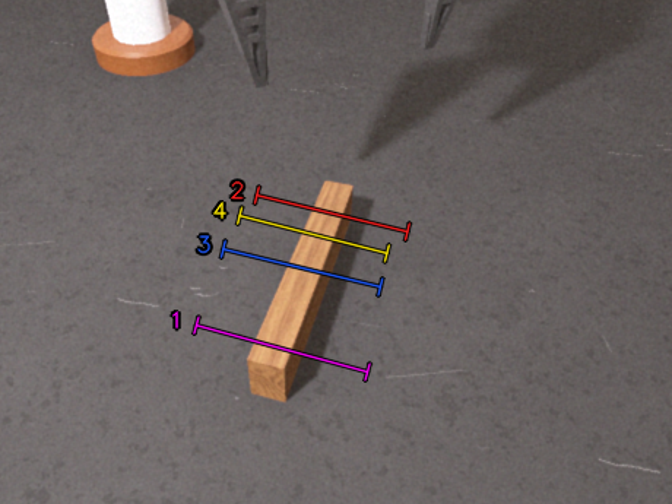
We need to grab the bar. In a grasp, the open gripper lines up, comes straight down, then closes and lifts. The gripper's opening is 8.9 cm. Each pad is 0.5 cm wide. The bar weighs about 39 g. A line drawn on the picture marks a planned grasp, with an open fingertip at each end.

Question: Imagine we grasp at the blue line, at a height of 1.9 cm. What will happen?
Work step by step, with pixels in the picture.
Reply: Open fingertips: (223, 249) and (380, 286)
Way in: clear.
The fingers overlap it by 0.9 cm from their tips.
Width at the pads: 1.7 cm
Once gripped, the pads press on it head-on.
Weight: about 39 g
Center of mass: (307, 277), 0.1 cm horizontally from the middle of where it's gripped
The pads can hold that.
Answer: It's held firmly, and lifts cleanly.
